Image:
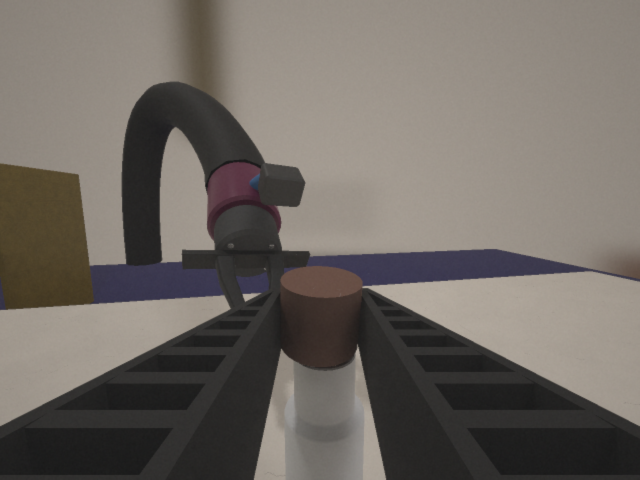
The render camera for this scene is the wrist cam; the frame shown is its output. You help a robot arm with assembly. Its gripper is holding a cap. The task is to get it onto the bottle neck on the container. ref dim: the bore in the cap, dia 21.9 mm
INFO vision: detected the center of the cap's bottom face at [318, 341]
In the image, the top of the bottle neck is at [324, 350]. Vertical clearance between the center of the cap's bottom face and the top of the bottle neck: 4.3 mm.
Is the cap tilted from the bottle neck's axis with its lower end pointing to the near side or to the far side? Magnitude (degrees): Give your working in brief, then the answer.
If it were straight, the cap would be seen about 62° from end-on
It's seen about 56° from end-on
Its top leans 62 - 56 = 6° to the near side, so its lower end points to the far side
So: 6° to the far side
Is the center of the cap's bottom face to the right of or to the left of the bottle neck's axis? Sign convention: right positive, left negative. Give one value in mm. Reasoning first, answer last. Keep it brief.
Lower end at [318, 341], bottle neck at [324, 350]
Gap along the axis ≈ 4.3 mm
Pushed straight on, it lands at [318, 353]
Its miss has a component of 5.6 px left
Scale that way ≈ 3.03 px/mm
Offset = 5.6 / 3.03 = 1.8 mm
So: -1.8
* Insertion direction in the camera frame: [0.00, 0.99, 0.14]
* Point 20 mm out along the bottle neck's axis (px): [324, 293]
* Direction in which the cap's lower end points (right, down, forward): [-0.04, 0.97, 0.24]
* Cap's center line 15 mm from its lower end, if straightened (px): [318, 297]
